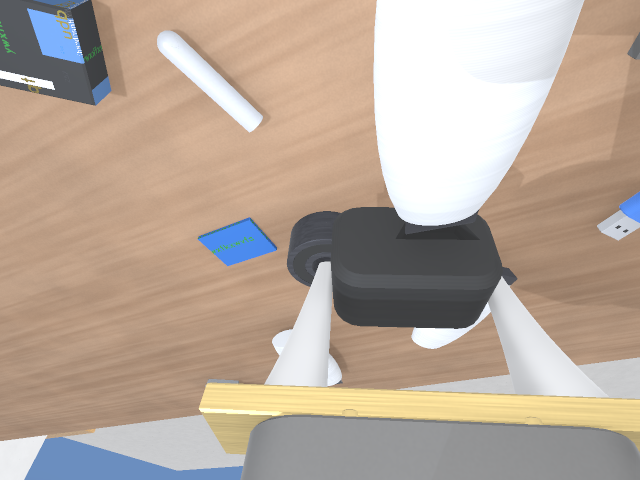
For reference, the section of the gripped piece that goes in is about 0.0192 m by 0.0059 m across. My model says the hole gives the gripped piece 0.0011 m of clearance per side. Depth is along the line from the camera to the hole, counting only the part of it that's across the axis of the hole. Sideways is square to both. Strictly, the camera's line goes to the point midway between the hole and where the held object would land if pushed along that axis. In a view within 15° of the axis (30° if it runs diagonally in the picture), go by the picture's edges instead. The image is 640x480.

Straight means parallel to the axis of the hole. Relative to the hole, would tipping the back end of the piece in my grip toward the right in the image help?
Yes
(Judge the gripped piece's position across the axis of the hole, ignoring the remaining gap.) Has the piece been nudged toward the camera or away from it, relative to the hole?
Away from it
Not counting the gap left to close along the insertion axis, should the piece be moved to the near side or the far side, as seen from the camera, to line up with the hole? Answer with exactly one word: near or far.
near
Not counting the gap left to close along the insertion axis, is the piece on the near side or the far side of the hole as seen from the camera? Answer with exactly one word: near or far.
far
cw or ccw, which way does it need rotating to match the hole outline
cw
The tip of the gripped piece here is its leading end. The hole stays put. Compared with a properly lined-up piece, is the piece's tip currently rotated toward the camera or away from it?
The tip is rotated 8.2° away from the camera.
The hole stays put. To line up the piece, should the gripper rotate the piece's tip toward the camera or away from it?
Rotate the tip 8.2° toward the camera.
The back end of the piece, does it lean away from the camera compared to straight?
No
